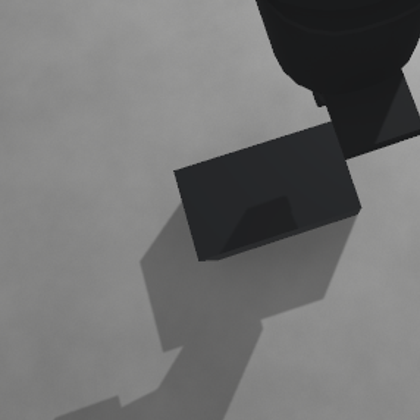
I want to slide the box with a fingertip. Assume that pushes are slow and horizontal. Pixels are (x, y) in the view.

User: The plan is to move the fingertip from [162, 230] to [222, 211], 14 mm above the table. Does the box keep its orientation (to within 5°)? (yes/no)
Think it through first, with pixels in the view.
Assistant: In the view, it goes mostly right.
The center of mass is at [271, 194].
The push's line passes through the center of mass.
Pushing right, through the center of mass, slides it with almost no turn.
Answer: yes
